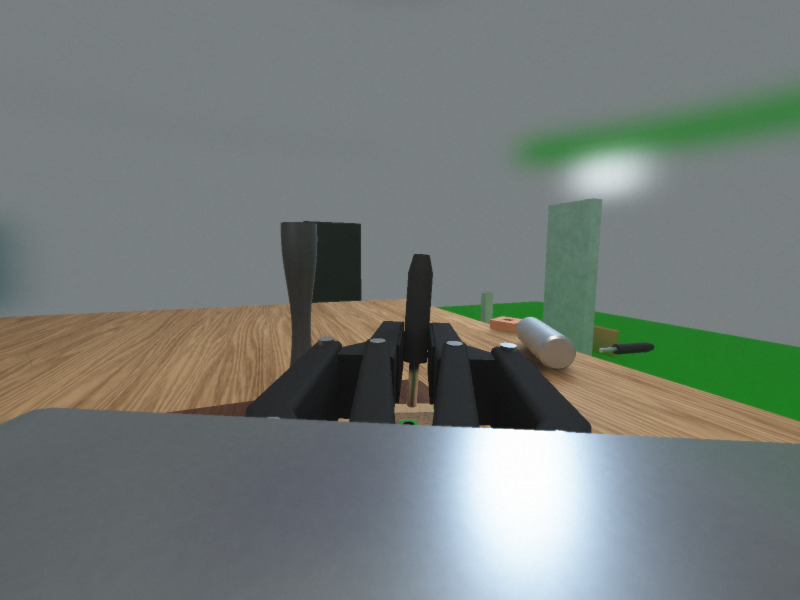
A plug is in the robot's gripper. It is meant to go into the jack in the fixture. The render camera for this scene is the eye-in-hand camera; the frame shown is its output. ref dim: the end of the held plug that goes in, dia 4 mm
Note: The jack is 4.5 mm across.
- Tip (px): (411, 406)
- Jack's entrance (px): (408, 424)
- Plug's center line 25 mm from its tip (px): (415, 343)
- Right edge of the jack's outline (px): (414, 424)
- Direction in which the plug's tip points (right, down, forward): [-0.07, 1.00, 0.00]
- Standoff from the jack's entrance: 4.9 mm
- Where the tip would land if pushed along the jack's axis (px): (411, 418)
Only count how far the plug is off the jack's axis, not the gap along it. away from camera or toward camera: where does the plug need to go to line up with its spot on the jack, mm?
toward camera, 4.9 mm
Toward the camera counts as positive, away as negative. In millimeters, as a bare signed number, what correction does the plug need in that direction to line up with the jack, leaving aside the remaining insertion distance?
4.9
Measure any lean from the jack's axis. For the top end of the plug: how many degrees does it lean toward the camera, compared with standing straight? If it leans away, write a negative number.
-5.6°
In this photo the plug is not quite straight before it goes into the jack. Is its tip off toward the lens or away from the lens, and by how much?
Toward the lens, 5.6°
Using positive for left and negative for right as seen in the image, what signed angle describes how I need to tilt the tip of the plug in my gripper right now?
-3.3°
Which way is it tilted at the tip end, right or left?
left
